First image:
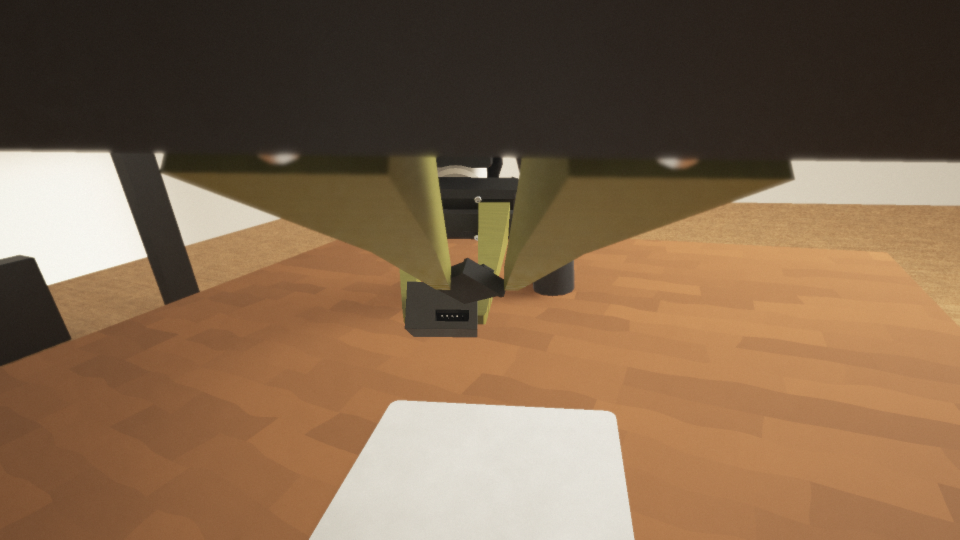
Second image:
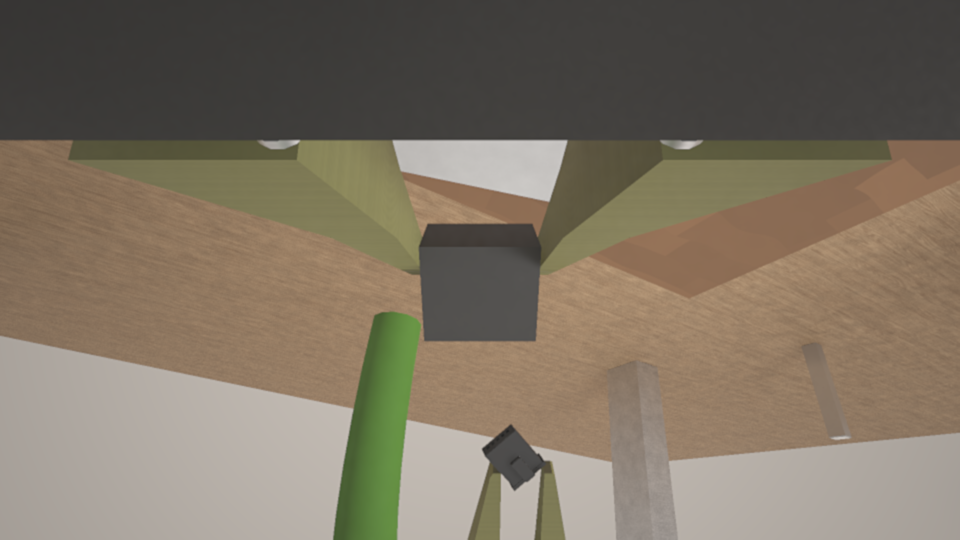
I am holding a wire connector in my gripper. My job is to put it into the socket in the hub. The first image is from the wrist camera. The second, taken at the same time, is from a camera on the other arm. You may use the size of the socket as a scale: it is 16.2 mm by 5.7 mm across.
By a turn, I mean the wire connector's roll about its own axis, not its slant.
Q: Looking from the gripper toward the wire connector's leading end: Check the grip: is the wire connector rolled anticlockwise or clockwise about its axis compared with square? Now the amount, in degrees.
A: clockwise, 19.6°
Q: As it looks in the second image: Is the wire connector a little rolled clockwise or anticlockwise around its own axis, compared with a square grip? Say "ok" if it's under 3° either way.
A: anticlockwise
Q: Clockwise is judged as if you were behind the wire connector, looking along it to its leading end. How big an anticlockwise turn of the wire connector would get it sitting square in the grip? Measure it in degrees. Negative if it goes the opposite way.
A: 19.6
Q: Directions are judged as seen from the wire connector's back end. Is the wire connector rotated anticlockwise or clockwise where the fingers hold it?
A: clockwise
